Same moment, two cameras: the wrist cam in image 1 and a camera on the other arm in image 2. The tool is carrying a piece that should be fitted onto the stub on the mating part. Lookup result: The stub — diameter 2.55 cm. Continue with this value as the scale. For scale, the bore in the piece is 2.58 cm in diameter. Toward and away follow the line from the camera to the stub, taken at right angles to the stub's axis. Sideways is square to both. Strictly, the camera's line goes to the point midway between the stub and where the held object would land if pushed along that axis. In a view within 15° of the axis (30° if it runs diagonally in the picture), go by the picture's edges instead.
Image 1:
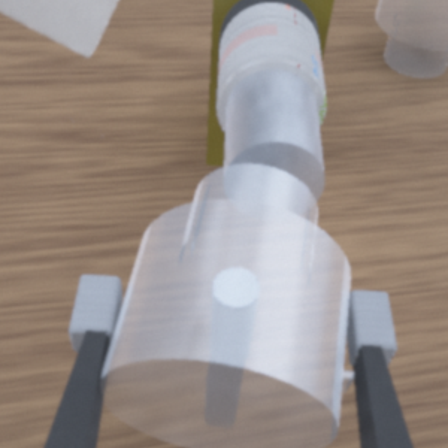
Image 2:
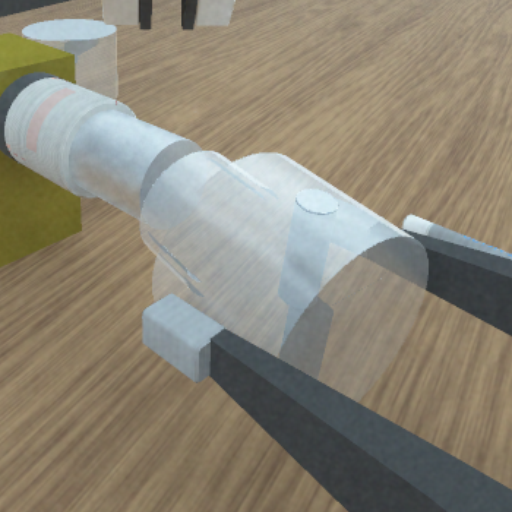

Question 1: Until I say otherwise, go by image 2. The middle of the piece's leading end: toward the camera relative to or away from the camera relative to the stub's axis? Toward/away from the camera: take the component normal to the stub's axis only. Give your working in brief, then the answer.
Image 2: leading end at (187, 202), stub at (174, 185)
Image 1: leading end at (256, 208), stub at (274, 183)
Let g be the gap along the axis, d the offset away from image 2's camera, and s the offset downward in image 2
s ≈ 2.7 mm
In image 2 it looks 4.9 mm out along the axis: 0.77 g + 0.64 d - 0.01 s = 4.9
In image 1 it looks -4.6 mm across the axis (right is positive): 0.7 d - 0.71 s = -4.6
Solving: g = 9.6 mm, d = -3.8 mm
Final answer: Toward
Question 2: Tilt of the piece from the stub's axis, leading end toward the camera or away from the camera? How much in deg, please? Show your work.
If it were straight, the piece would be seen about 52° from end-on
It's seen about 51° from end-on
Its tail end leans 52 - 51 = 1° toward the camera, so its leading end points away from the camera
Final answer: 1° away
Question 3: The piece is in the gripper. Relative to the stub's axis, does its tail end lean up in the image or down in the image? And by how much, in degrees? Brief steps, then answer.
Leading end at (187, 202)
50 mm back along its center line: (336, 327)
If it were straight, that would be at (361, 288)
The difference has a component of 45.6 px down in the image
At about 5.0 px/mm, that's 45.6 / 5.0 = 9.1 mm
Its tail end leans asin(9.1 / 50) = 10° that way, so its leading end points up in the image
Final answer: 10° down
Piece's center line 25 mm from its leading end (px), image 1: (239, 293)
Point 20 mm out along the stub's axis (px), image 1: (276, 240)
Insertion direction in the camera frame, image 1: [0.01, -0.79, 0.61]
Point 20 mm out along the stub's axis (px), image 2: (230, 211)
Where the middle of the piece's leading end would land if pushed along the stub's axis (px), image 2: (162, 190)
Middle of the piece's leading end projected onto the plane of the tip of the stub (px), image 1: (255, 182)
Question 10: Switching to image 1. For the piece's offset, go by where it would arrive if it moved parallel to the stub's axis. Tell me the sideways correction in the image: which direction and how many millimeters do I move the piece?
Right, 4.6 mm
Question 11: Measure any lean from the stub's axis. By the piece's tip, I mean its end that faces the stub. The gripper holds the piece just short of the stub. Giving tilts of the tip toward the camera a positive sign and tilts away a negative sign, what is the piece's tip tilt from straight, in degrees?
+6°
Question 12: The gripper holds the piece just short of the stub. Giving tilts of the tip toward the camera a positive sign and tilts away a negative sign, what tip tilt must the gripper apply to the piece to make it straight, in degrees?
-6°
